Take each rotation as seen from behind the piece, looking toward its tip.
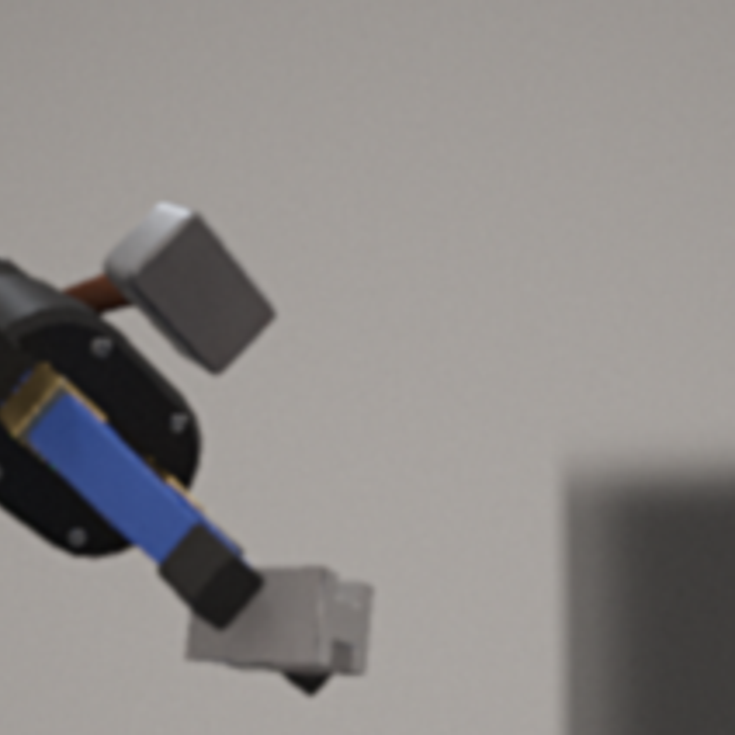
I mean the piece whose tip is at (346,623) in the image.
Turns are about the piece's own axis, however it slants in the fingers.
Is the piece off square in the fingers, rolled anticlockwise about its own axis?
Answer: No
